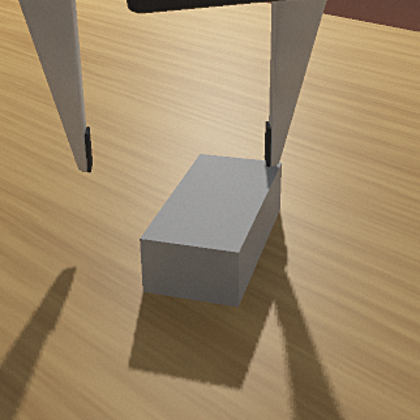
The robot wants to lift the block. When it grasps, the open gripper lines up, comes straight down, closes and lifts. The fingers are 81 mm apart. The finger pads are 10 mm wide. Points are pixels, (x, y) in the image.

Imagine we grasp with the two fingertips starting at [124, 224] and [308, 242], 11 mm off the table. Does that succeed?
Yes
